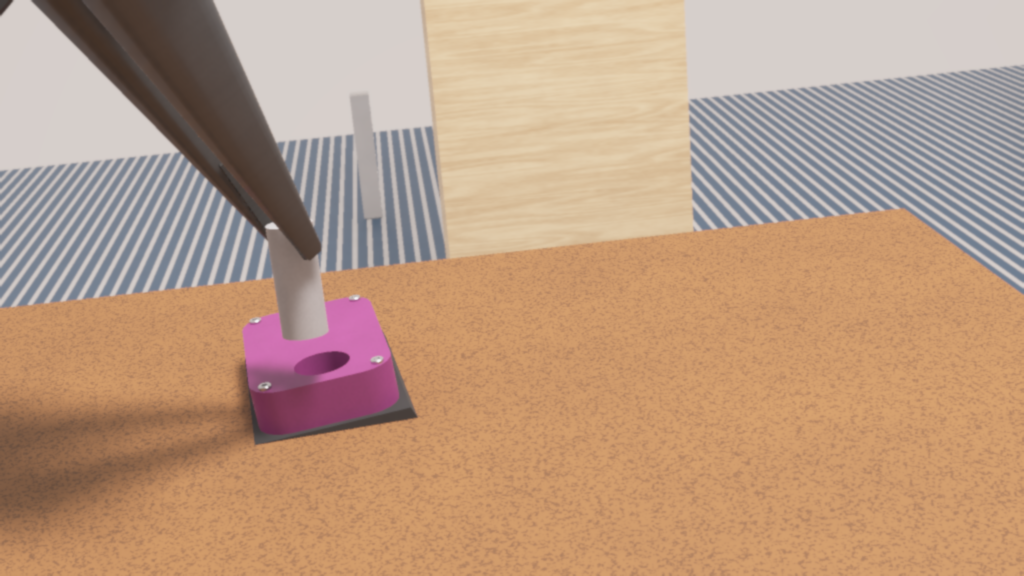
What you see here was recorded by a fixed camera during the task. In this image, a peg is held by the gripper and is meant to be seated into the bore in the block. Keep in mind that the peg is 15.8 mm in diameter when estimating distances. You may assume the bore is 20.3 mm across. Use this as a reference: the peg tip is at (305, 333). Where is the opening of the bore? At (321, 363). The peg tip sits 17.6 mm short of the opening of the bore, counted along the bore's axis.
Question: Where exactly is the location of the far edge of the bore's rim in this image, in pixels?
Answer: (319, 353)
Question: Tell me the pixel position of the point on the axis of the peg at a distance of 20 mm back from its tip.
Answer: (297, 277)
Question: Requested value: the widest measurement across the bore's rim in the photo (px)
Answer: 57 px
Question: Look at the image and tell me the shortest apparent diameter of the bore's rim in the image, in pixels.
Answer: 21 px
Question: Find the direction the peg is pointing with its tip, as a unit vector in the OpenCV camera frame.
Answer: [0.10, 0.96, 0.25]
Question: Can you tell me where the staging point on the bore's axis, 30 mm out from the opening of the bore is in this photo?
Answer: (304, 285)
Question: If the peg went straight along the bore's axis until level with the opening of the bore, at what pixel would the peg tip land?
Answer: (316, 379)
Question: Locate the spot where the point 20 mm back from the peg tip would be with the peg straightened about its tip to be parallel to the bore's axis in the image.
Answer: (292, 279)
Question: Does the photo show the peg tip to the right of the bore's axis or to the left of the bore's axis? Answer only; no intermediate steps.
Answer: Left
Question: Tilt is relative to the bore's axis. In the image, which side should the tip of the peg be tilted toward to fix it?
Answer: Right
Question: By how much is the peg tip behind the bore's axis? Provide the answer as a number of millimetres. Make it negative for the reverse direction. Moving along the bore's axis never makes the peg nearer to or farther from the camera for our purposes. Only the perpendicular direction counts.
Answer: -14.1
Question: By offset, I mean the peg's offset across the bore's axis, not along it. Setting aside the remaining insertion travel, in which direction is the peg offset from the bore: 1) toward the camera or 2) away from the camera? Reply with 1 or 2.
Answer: 1
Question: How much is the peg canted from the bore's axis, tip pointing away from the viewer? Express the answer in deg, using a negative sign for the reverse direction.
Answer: -5
